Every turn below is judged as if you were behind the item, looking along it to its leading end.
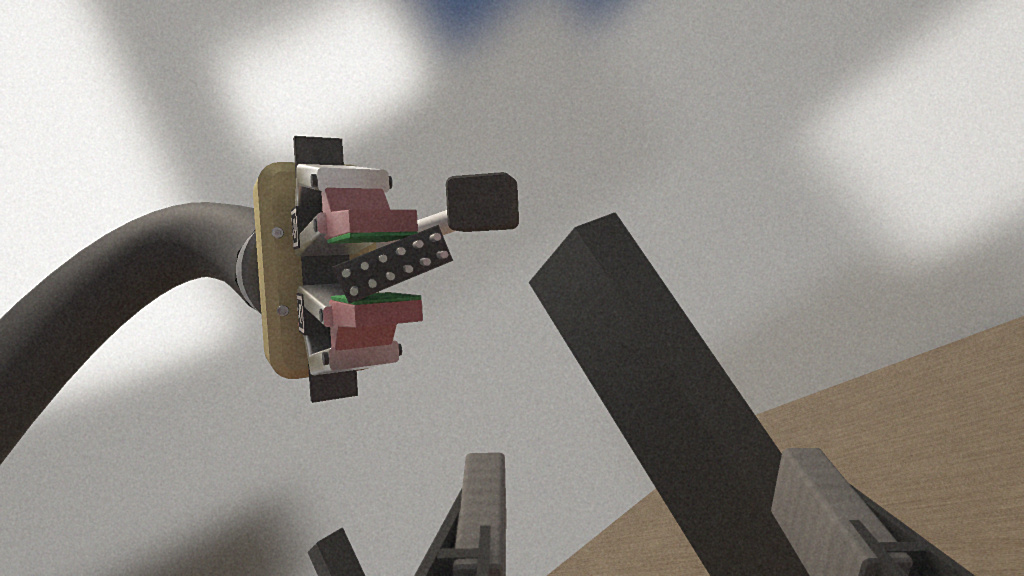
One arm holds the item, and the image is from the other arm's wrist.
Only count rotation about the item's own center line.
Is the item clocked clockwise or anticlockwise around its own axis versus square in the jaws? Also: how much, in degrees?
20° clockwise
